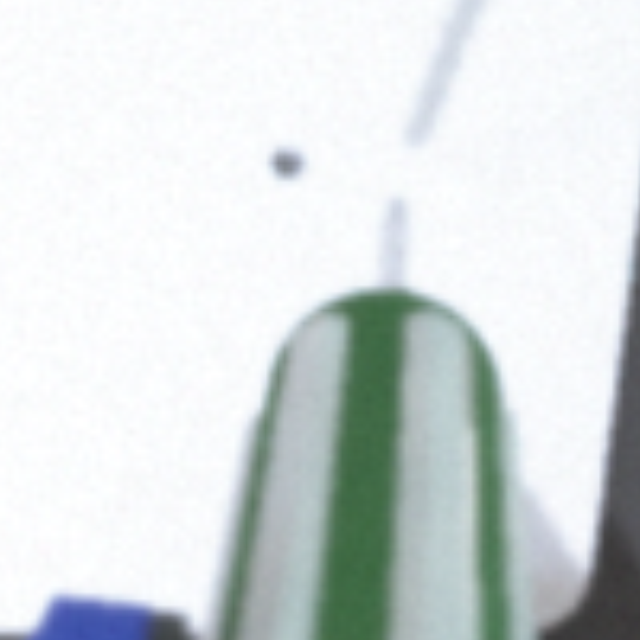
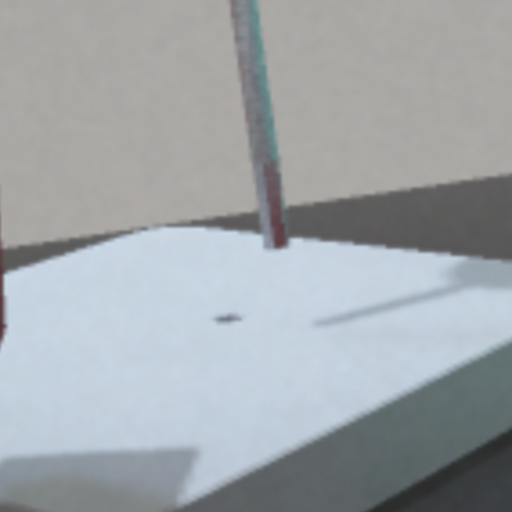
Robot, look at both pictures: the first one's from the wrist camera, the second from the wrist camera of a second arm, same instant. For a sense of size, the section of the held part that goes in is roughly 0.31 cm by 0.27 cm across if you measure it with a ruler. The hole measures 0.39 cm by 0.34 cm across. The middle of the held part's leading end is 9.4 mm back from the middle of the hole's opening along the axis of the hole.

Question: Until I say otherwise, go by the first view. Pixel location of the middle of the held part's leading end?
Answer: (396, 209)
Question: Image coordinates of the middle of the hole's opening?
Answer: (288, 163)
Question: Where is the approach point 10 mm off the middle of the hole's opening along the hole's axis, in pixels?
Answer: (297, 199)
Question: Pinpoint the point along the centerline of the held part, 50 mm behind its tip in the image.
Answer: (385, 377)
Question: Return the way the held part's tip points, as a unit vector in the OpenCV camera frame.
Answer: [0.07, -0.49, 0.87]
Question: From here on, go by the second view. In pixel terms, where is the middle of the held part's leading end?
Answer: (277, 249)
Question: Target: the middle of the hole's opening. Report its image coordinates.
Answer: (228, 317)
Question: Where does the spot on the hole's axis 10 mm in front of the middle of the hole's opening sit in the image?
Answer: (220, 235)
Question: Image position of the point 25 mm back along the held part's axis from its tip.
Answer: (247, 29)
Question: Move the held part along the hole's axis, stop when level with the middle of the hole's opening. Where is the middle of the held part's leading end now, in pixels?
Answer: (284, 329)
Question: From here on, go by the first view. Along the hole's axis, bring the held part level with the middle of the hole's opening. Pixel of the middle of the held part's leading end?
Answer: (385, 175)
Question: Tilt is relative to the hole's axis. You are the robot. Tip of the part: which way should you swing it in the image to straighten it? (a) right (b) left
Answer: b
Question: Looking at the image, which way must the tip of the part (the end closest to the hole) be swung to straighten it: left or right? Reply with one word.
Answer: left
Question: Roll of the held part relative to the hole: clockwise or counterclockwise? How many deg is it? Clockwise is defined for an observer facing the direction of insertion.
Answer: Can't tell exactly from this view: probably between 35° clockwise and 13° counterclockwise. I'd look again from closer, or from another side.
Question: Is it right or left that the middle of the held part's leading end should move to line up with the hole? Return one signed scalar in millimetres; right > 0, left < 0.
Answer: -8.7
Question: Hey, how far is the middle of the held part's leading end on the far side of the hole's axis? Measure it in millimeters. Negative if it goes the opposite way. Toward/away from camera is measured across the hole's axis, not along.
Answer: +4.1
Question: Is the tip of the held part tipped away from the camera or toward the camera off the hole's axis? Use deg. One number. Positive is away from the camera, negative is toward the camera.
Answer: +7
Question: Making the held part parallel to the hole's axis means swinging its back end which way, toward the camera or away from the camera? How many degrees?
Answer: Away, 7°
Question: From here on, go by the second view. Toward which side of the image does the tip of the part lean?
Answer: Right
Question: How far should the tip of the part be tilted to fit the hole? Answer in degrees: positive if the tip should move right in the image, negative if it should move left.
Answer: -3°
